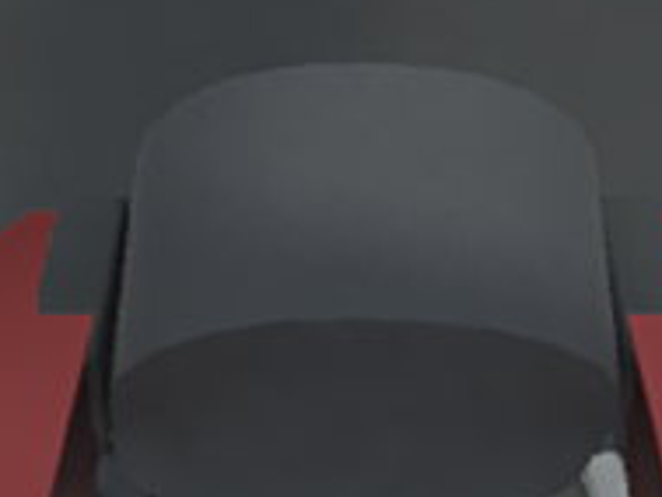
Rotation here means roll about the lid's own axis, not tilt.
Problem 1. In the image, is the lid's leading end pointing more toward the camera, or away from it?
away
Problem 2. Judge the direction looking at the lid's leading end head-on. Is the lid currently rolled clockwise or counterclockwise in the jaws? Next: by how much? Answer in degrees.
counterclockwise, 5°
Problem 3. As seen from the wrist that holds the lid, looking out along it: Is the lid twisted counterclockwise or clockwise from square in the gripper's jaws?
clockwise
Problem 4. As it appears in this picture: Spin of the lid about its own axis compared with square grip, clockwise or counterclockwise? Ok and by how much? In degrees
clockwise, 5°
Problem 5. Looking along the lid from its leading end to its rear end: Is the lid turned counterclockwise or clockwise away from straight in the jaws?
counterclockwise
